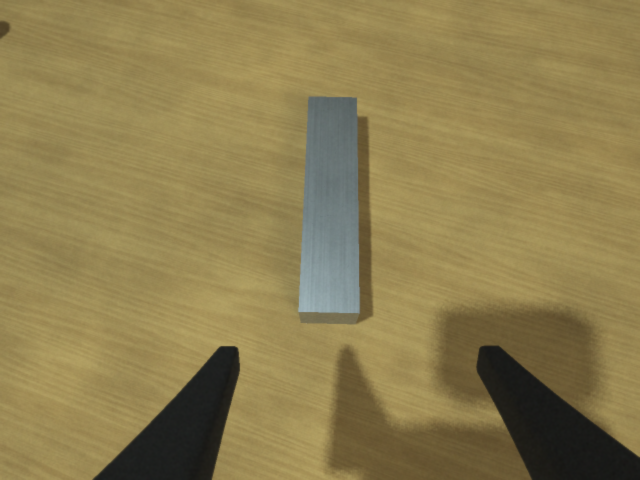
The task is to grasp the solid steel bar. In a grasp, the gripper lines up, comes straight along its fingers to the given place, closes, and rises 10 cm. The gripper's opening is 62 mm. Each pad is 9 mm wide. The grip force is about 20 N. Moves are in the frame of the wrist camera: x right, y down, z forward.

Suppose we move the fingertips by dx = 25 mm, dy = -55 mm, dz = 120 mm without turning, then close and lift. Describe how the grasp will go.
A finger hits the solid steel bar on the way in.

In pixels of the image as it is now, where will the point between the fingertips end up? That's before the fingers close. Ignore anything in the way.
[385, 195]
